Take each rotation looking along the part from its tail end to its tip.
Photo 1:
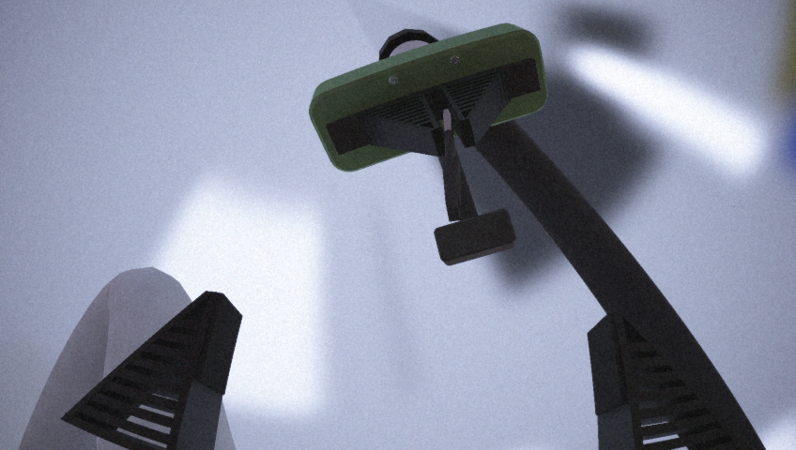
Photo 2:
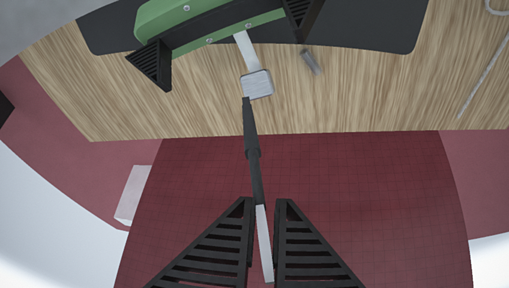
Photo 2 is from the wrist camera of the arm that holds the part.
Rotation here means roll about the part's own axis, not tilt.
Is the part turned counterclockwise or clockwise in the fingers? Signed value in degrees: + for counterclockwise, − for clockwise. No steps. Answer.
5.2
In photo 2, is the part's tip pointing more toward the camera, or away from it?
Away
